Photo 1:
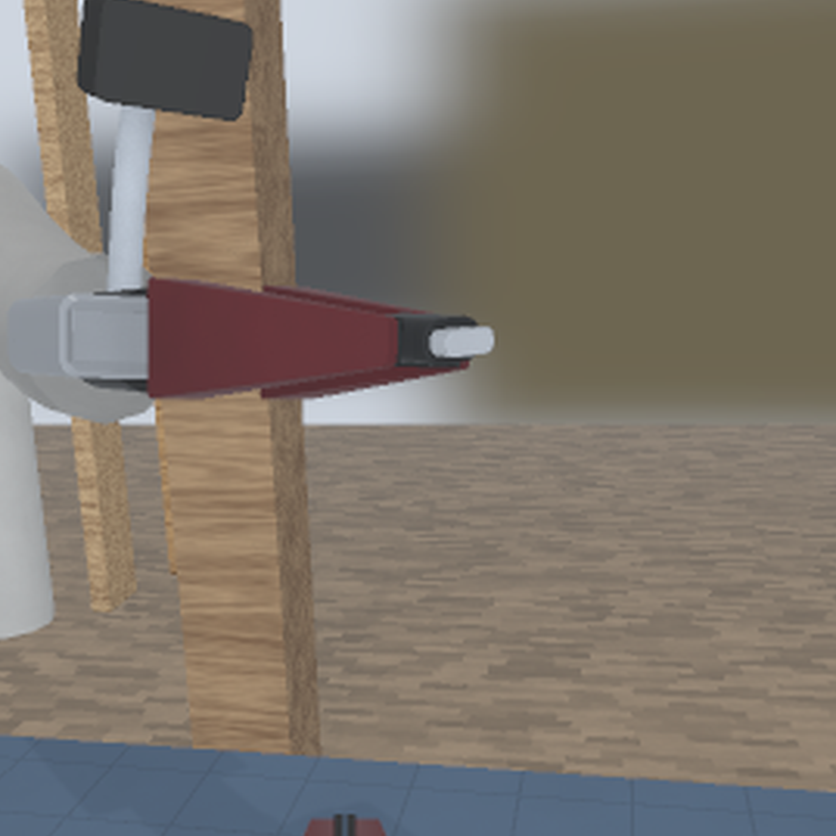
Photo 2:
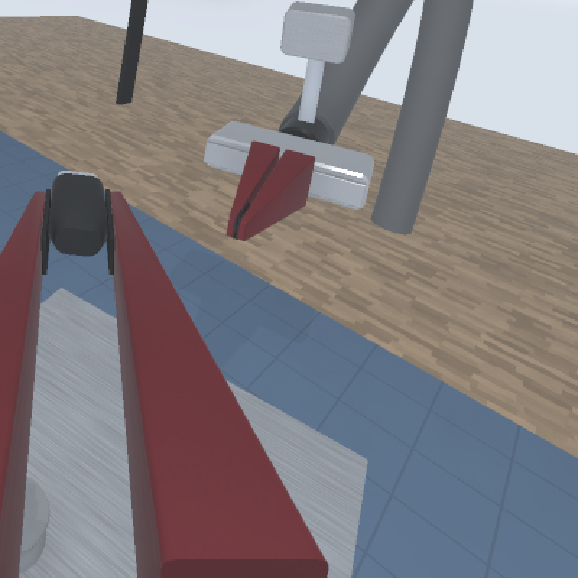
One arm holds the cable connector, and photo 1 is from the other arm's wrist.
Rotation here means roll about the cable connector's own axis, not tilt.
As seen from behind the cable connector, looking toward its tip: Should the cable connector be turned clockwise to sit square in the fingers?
no
